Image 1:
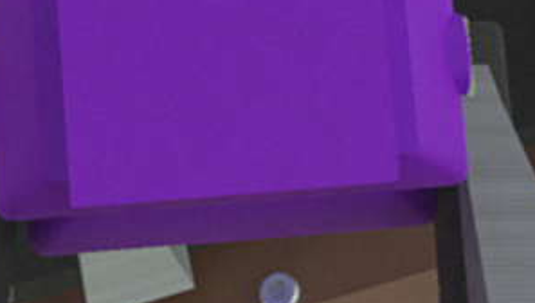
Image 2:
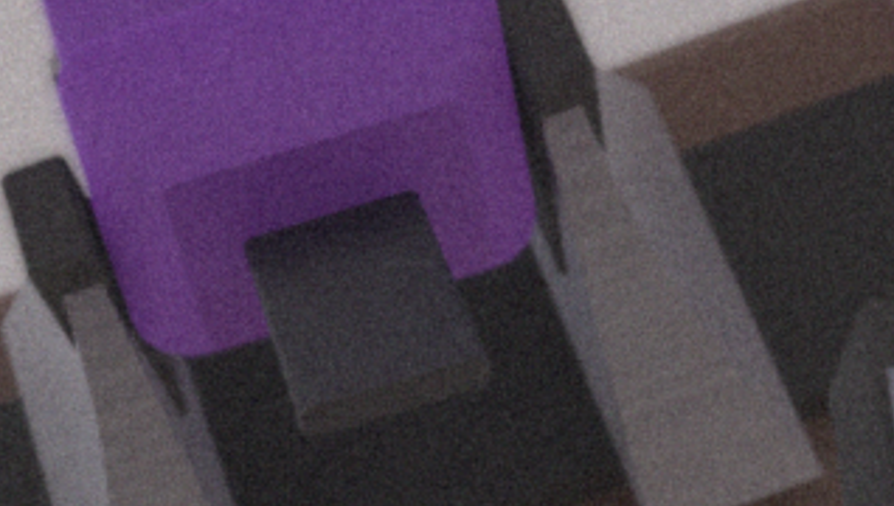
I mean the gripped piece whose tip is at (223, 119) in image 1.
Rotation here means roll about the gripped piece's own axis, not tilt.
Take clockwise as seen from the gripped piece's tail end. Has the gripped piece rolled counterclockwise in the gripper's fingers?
Yes

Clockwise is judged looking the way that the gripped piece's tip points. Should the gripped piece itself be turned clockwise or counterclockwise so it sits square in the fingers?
Clockwise

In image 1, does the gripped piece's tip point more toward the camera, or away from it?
Away
